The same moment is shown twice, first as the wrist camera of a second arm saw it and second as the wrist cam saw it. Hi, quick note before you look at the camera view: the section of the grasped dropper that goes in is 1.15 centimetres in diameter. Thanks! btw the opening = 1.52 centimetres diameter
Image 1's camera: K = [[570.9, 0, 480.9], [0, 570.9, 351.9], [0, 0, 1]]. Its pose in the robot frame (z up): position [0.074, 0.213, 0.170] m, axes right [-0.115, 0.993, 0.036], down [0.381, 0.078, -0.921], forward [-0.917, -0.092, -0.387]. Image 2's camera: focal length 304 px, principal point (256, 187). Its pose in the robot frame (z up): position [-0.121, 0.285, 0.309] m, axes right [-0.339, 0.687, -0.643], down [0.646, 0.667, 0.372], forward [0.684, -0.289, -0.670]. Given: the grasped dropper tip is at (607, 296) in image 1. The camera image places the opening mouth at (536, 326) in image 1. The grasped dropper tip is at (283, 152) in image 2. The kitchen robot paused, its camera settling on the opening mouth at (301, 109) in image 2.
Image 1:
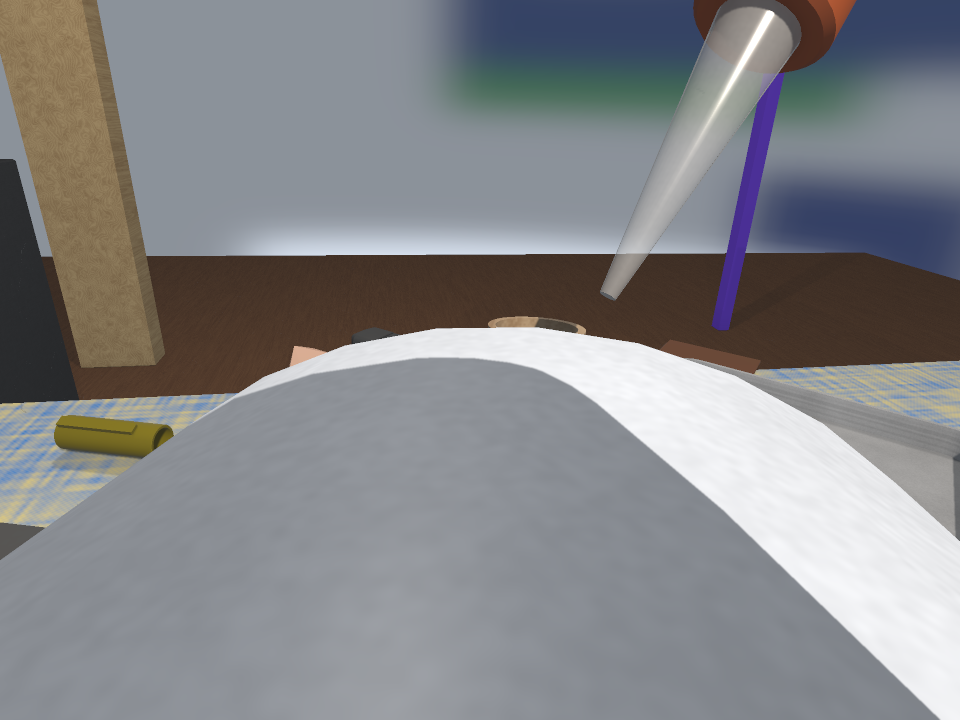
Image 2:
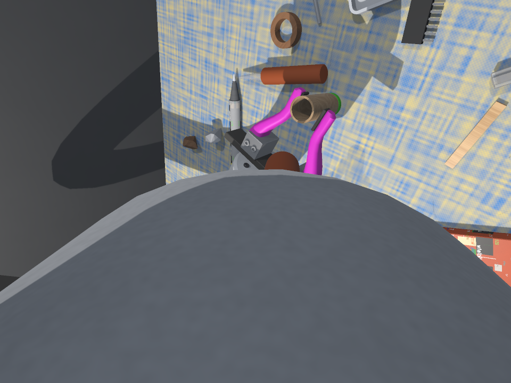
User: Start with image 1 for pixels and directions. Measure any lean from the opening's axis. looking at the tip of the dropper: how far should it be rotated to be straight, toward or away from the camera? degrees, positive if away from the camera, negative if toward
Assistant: +20°
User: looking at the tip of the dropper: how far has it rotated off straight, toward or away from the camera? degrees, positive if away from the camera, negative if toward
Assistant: -20°
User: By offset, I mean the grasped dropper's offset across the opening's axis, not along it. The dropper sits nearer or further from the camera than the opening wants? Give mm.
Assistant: Nearer, 26.9 mm.
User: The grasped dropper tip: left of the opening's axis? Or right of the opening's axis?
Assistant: right
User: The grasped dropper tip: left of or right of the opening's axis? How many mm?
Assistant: right, 10.4 mm
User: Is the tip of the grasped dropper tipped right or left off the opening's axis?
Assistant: left
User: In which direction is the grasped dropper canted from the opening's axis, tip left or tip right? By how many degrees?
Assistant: left, 24°
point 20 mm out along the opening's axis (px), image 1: (545, 215)
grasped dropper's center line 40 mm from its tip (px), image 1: (753, 35)
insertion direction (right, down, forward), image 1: [-0.05, 0.96, 0.26]
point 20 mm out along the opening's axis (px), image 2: (286, 112)
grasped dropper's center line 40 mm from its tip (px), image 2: (282, 167)
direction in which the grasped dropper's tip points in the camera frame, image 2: [0.10, -0.32, 0.94]
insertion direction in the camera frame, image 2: [0.59, -0.28, 0.76]
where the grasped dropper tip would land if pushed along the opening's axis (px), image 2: (291, 149)
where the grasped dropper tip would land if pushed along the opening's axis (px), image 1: (599, 372)
